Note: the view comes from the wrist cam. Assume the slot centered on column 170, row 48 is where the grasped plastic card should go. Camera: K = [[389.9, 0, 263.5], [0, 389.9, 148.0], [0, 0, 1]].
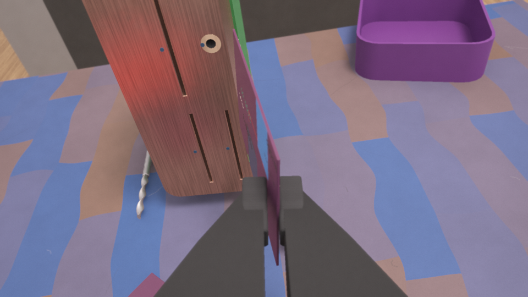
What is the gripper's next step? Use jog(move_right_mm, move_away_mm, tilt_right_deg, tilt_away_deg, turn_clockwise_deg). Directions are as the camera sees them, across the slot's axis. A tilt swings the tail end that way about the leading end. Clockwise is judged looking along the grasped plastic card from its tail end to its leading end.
jog(-34.0, -5.1, -10, 4, -6)

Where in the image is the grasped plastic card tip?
[237, 81]

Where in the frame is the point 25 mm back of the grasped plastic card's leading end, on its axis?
[246, 111]

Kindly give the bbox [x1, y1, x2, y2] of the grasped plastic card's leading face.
[232, 31, 241, 123]

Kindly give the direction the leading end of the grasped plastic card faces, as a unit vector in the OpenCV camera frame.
[-0.20, -0.65, 0.73]

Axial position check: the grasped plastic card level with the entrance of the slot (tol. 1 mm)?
no

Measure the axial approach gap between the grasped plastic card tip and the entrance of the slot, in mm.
8.2

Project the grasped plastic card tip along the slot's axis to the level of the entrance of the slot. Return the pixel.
[237, 72]
